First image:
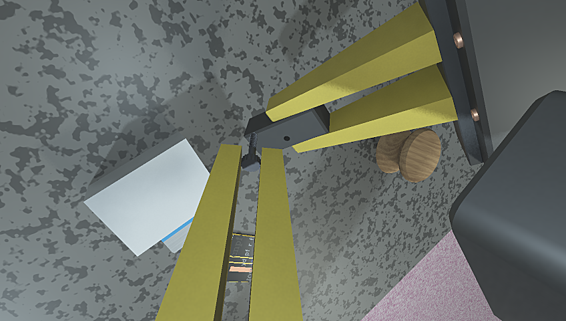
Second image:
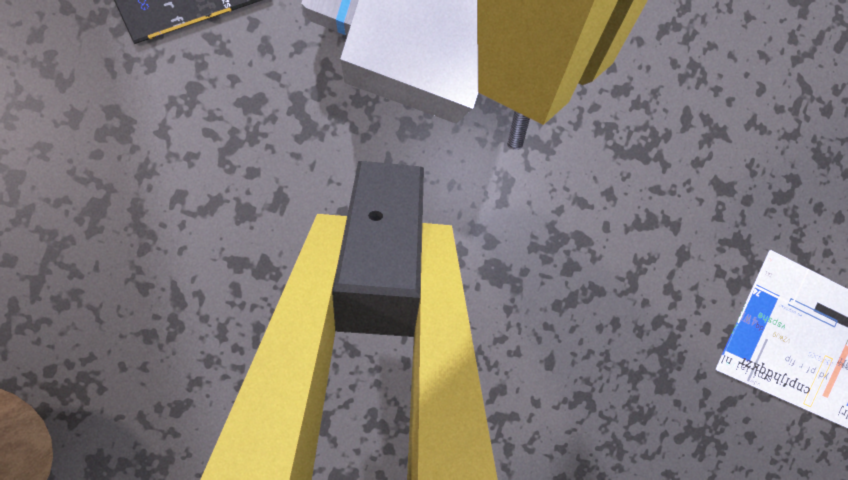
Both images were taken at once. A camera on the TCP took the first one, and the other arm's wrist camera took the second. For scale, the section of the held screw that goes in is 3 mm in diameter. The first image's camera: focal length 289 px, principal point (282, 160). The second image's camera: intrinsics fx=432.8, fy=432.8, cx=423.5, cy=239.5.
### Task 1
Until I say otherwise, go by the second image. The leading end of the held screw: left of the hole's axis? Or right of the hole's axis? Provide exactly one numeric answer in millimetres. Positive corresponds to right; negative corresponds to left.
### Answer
25.5
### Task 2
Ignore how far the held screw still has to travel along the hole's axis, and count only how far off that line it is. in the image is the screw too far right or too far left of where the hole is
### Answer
too far right
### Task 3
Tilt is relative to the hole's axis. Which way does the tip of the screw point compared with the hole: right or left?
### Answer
Right
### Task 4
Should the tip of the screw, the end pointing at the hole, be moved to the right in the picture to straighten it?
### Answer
No
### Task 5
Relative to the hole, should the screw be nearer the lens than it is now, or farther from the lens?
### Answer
Farther
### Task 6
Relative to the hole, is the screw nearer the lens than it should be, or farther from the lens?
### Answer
Nearer
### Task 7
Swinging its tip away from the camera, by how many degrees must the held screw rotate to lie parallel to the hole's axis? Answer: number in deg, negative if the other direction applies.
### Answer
-7
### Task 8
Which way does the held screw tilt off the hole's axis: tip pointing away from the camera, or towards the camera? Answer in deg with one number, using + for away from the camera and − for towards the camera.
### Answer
7
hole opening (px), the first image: (286, 138)
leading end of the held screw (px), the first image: (254, 135)
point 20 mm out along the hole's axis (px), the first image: (281, 167)
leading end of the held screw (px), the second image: (514, 144)
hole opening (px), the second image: (375, 215)
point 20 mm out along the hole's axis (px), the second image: (378, 141)
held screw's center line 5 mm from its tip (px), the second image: (520, 122)
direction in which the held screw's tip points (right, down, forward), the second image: [-0.03, 0.61, 0.79]
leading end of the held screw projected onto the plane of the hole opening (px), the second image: (486, 237)
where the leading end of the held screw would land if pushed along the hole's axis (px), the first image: (264, 99)
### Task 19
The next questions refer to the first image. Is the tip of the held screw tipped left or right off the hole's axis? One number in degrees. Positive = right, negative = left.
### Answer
-7
